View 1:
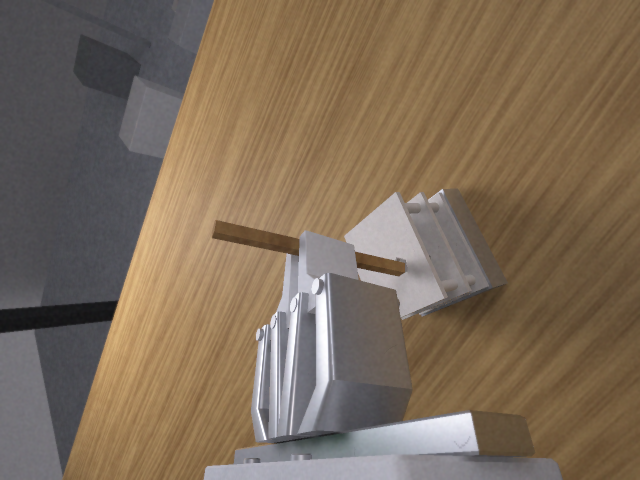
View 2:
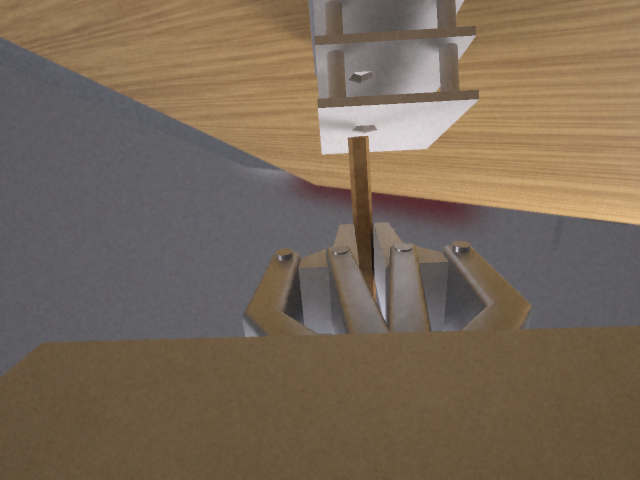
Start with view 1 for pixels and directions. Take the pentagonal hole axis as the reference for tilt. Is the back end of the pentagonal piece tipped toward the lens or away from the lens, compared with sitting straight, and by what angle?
Away from the lens, 7.9°
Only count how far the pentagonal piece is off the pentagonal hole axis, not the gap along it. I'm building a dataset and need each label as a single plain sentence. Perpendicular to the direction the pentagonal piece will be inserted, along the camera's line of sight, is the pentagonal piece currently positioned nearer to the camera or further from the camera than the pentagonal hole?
It is positioned nearer to the camera.
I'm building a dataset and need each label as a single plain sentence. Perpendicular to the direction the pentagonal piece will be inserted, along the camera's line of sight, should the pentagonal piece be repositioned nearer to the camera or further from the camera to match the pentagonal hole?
It should be repositioned further from the camera.
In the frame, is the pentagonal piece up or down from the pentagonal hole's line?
It's down from the line in the frame.
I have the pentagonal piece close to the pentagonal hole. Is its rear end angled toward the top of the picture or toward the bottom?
Top
